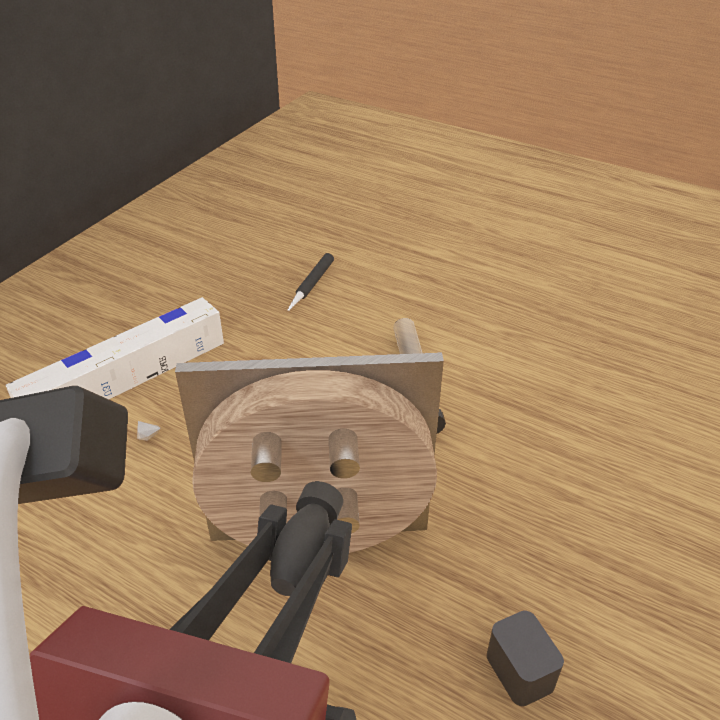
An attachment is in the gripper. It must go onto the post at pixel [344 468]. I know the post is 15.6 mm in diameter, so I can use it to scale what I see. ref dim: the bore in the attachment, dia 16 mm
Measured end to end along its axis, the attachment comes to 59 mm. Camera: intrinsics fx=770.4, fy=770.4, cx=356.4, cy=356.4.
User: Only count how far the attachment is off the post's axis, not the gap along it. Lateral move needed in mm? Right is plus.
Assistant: 11.8 mm
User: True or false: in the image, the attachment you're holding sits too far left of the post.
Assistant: True
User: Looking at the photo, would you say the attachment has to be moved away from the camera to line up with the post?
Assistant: No
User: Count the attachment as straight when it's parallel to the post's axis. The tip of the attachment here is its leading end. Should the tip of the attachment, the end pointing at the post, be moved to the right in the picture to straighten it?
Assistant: No
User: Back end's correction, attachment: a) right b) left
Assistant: a
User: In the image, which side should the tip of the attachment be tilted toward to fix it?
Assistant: Left
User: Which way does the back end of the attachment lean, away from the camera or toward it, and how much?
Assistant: Toward the camera, 4.7 degrees.
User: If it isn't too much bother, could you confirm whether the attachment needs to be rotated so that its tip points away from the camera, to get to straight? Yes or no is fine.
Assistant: No
